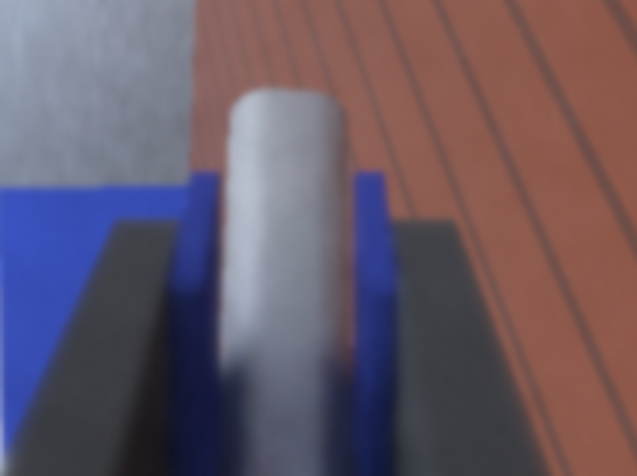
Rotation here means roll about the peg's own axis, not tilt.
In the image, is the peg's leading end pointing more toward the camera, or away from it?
away

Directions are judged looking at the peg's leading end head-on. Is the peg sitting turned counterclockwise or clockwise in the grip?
counterclockwise

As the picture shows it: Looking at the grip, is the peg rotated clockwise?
yes
